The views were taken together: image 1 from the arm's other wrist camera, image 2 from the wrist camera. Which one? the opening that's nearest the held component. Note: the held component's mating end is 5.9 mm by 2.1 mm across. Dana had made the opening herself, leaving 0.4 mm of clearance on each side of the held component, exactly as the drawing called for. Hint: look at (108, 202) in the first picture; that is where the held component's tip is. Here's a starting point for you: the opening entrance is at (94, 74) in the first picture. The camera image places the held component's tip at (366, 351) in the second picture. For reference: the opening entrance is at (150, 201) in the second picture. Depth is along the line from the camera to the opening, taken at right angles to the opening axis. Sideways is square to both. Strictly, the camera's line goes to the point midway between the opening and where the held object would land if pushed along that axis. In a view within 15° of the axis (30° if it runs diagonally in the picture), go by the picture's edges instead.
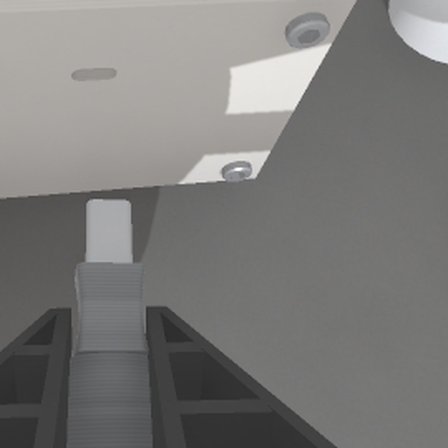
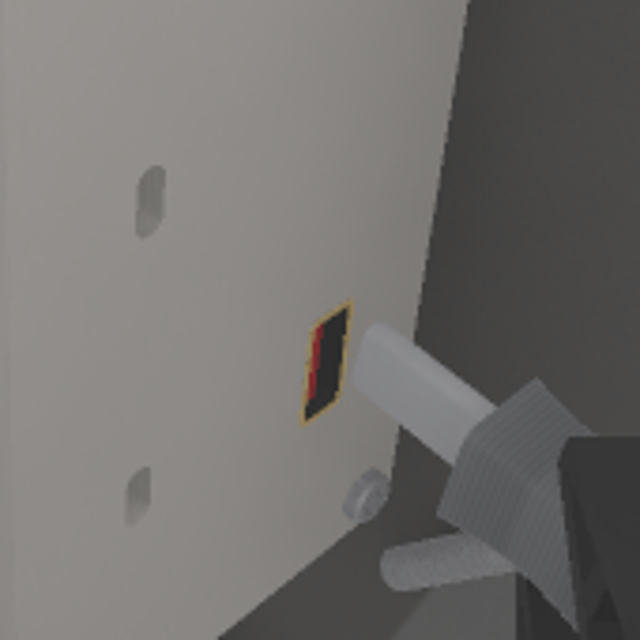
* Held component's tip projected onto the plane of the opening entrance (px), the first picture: (93, 74)
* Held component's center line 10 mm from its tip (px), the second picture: (491, 450)
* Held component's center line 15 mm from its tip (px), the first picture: (109, 315)
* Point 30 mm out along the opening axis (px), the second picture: (483, 430)
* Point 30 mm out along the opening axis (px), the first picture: (118, 268)
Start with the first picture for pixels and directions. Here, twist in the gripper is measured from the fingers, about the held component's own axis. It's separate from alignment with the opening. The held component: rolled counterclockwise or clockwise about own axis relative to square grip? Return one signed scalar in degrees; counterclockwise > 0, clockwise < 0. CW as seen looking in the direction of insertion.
-5
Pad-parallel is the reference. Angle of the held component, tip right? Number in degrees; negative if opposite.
0
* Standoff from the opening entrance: 21 mm
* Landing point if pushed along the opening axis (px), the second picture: (150, 203)
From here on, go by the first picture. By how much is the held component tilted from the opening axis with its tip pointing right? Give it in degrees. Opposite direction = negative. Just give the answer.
6
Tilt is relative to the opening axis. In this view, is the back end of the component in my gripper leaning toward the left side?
Yes
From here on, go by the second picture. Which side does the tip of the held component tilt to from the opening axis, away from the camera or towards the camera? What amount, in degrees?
4 degrees towards
